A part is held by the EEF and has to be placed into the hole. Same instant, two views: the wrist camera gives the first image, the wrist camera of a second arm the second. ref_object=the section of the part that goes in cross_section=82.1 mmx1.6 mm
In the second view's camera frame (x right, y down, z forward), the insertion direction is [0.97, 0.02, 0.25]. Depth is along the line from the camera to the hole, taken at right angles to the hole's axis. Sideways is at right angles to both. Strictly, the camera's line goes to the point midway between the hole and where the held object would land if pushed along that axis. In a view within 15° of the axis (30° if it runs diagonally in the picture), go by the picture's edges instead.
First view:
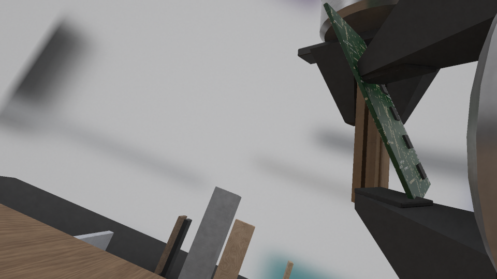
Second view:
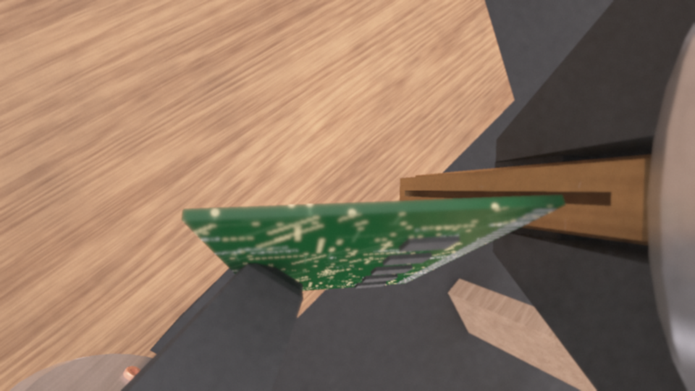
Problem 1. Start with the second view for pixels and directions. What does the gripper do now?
Swing the part's rear end 2.8° up in the image and 5.8° closer to the camera, pivoting on its leading end. Roll it 22.6° clockwise, as seen from its rear end. Shift the part 16.5 mm up in the image and 5.3 mm farther from the camera. Then slide it straight in.
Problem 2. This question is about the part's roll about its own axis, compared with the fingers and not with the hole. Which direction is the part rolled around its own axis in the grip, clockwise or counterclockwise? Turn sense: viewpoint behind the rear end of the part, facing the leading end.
counterclockwise
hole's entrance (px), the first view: [365, 123]
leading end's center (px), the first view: [393, 108]
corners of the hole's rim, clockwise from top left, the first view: [367, 57], [371, 56], [364, 193], [360, 192]
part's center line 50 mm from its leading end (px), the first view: [367, 96]
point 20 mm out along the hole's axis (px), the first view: [353, 118]
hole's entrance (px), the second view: [465, 194]
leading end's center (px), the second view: [451, 257]
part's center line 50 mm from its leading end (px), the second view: [248, 270]
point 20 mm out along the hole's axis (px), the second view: [398, 193]
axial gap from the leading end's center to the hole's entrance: 7.9 mm
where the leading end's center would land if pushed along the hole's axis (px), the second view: [478, 257]
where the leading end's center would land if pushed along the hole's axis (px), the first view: [397, 110]
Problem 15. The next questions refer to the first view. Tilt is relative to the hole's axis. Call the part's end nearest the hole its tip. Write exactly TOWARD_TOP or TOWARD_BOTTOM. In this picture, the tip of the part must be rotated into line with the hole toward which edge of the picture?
TOWARD_BOTTOM
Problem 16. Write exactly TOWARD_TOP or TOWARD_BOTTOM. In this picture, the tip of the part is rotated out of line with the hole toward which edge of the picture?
TOWARD_TOP
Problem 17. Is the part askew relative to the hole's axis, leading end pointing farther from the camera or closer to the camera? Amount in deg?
farther, 5.7°
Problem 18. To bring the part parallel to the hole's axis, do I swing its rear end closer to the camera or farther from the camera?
farther
